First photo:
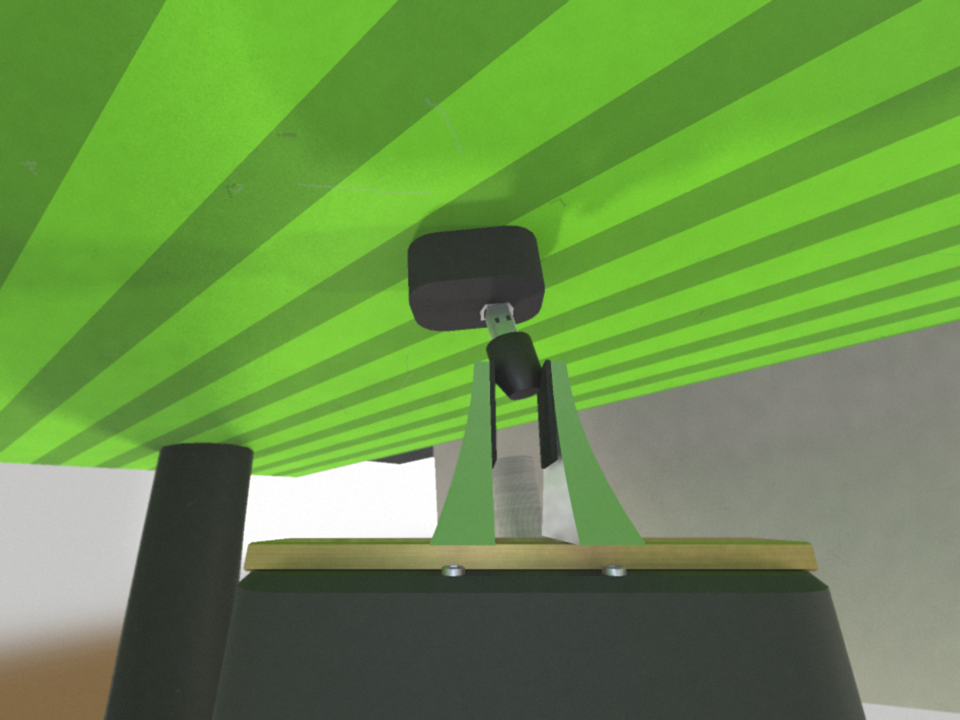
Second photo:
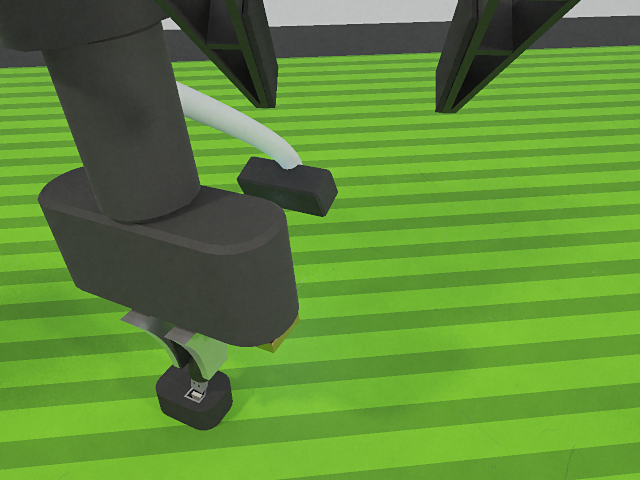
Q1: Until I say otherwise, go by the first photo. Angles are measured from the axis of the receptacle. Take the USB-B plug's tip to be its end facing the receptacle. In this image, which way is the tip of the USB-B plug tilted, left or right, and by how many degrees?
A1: Left, 9 degrees

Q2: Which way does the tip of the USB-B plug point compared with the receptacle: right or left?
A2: Left

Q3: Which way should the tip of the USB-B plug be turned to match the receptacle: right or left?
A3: Right

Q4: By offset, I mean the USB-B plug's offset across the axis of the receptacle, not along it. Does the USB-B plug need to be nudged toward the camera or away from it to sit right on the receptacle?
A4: Away from it

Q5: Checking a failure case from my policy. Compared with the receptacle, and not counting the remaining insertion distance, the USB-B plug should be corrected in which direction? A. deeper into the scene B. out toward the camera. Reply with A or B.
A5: A
